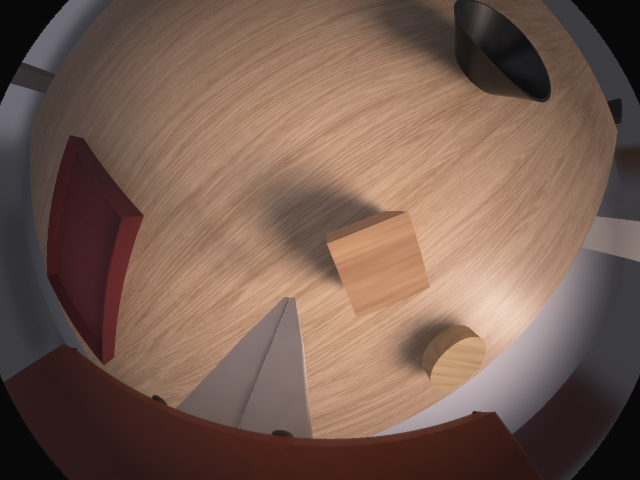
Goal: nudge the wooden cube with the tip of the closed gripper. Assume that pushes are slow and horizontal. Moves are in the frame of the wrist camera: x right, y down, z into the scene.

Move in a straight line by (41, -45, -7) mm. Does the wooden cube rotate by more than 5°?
Yes.

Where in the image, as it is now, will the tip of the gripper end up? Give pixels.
(346, 241)
